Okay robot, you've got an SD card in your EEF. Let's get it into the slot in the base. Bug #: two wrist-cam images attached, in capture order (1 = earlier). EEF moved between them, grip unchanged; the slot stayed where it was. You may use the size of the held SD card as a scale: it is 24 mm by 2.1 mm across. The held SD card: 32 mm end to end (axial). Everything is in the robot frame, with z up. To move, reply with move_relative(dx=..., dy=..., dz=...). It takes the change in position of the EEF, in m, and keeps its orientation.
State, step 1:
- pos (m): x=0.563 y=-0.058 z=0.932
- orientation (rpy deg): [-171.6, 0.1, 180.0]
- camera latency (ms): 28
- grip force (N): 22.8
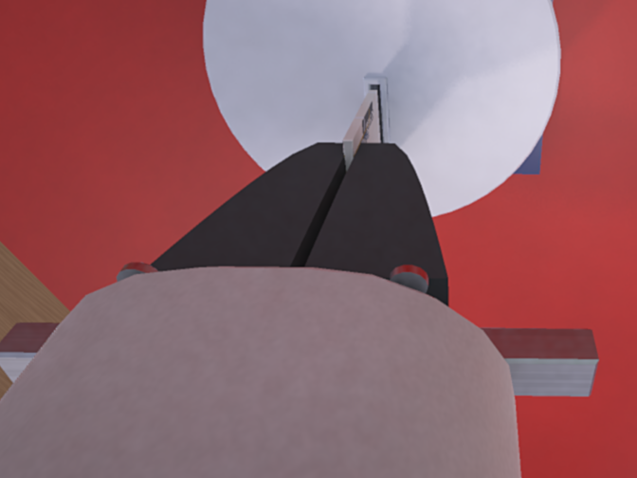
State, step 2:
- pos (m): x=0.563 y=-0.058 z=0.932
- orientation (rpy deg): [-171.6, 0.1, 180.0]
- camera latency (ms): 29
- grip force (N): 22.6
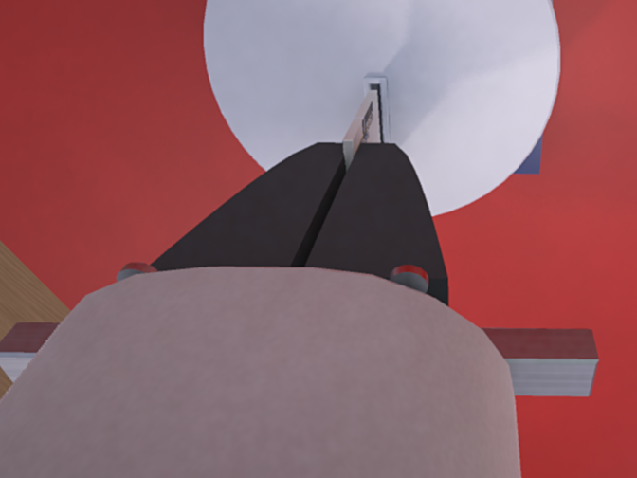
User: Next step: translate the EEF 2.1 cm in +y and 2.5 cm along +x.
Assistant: move_relative(dx=0.025, dy=0.021, dz=0.000)
